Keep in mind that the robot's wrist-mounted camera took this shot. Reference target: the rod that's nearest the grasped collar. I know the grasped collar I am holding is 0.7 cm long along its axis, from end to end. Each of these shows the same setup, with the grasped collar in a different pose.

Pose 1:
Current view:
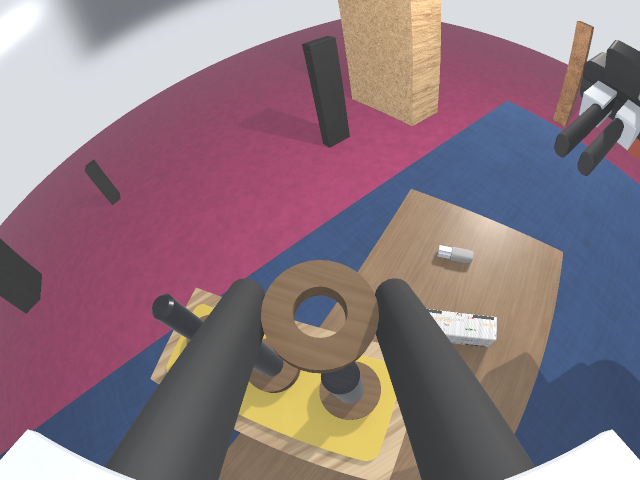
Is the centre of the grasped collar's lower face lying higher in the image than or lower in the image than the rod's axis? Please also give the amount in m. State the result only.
Higher, 0.0132 m
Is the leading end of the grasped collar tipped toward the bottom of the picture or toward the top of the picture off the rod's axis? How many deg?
Up, 2.4°
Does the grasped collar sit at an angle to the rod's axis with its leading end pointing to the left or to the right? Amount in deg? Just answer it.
Left, 9.7°
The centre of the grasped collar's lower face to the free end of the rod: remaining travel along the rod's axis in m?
Hard to tell when looking along the axis: roughly 0.0250 to 0.0380 m. A look from the side would help.

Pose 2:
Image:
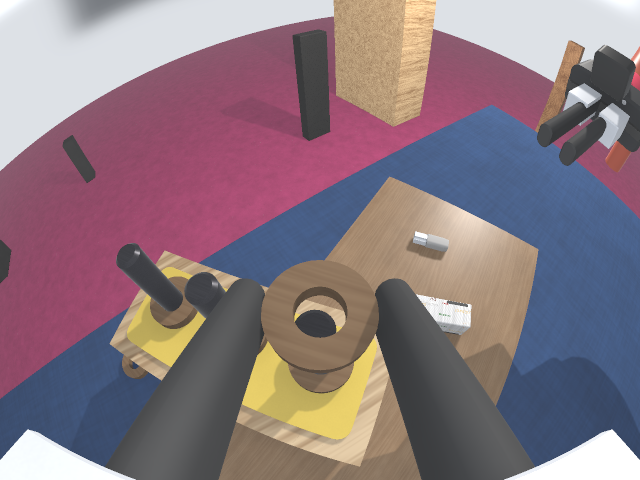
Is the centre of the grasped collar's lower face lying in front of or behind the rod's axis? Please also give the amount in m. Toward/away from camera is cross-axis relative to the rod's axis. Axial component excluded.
In front, 0.0013 m
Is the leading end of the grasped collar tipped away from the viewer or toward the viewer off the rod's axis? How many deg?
Away, 2.2°
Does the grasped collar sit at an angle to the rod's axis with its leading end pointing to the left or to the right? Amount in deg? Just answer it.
Left, 2.4°
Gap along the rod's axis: 0.0119 m

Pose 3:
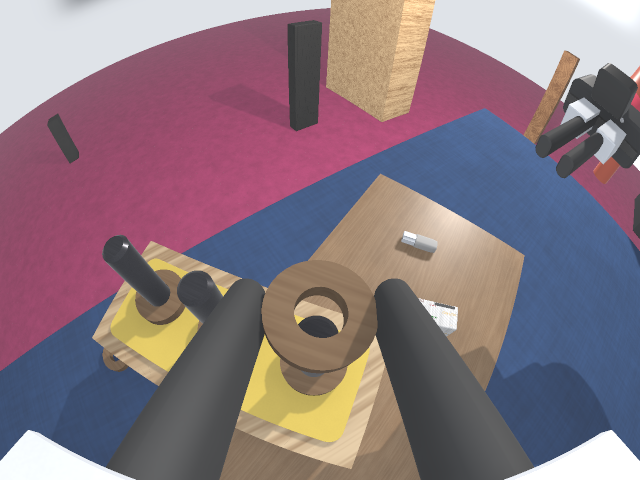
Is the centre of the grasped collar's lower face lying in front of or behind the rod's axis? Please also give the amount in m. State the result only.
Behind, 0.0028 m
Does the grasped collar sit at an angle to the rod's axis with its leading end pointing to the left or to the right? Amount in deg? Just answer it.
Left, 5.6°
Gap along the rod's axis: 0.0095 m

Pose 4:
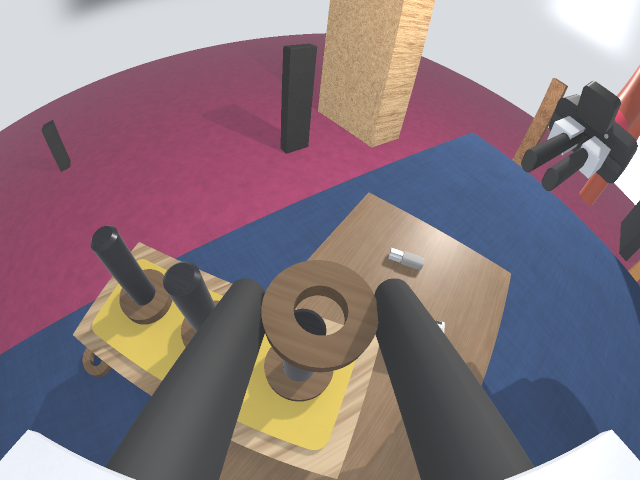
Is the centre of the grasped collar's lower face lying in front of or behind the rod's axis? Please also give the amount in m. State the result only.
Behind, 0.0013 m
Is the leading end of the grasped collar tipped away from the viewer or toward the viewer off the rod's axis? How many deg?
Away, 1.8°
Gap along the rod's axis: 0.0067 m

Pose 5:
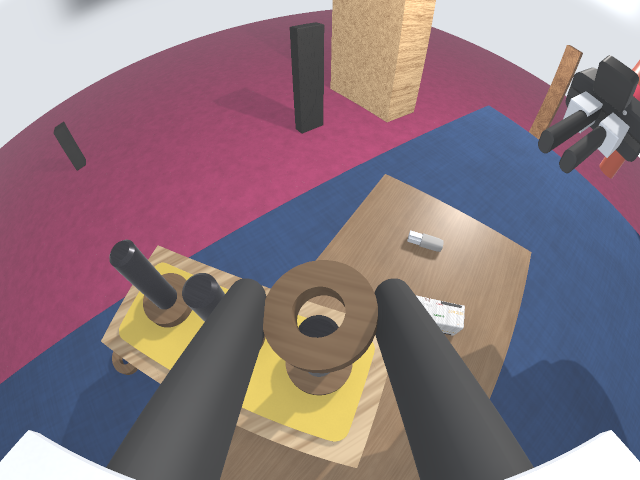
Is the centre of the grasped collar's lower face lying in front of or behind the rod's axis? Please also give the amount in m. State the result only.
Behind, 0.0021 m
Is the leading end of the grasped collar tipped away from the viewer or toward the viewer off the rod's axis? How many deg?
Away, 0.1°
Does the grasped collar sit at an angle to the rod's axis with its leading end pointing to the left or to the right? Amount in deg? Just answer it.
Right, 10.2°
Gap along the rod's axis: 0.0109 m

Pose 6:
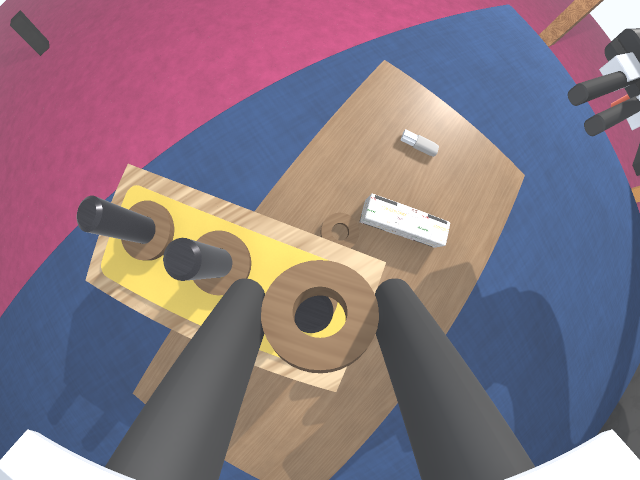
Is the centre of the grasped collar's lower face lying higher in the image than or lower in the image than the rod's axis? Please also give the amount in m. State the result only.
Lower, 0.0009 m
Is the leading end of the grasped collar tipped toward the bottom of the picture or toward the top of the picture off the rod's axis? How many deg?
Down, 28.3°
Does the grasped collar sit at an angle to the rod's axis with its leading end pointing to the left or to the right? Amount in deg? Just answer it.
Right, 4.5°
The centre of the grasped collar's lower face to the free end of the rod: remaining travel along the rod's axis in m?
Hard to tell when looking along the axis: roughly 0.0040 to 0.0150 m. A look from the side would help.

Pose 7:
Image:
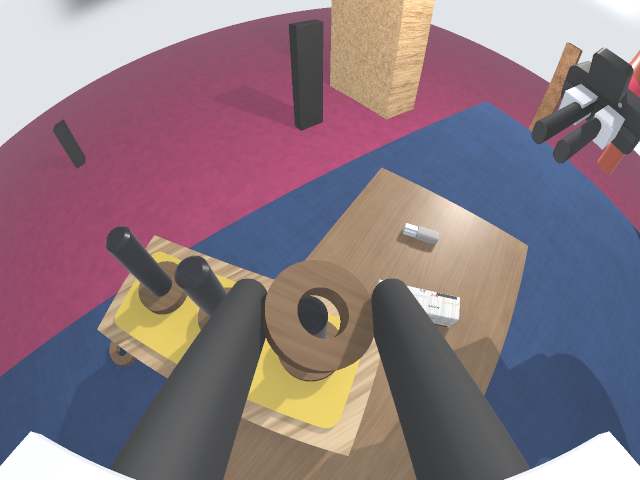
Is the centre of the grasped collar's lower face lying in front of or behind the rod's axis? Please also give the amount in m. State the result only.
In front, 0.0053 m
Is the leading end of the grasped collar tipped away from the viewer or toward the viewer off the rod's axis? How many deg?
Away, 2.7°
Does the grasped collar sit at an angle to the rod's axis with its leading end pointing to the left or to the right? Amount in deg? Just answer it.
Left, 18.4°
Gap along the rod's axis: 0.0087 m

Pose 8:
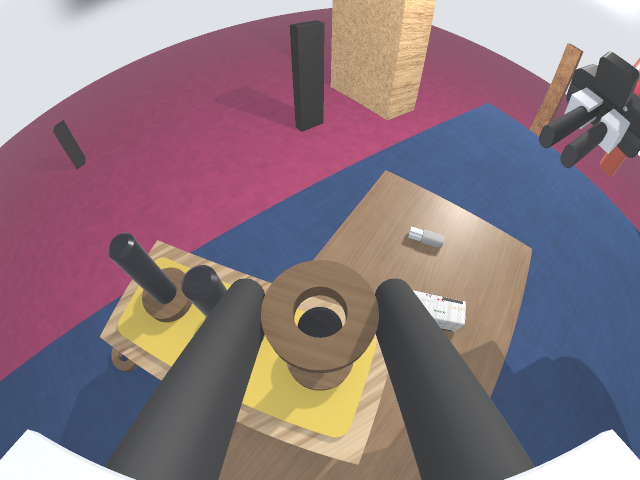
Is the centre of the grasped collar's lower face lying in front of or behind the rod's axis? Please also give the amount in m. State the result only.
0.0000 m
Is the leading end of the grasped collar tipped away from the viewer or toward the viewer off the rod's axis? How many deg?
0.0°
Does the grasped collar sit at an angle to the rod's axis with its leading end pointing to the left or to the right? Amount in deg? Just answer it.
0.0°
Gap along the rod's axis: 0.0080 m
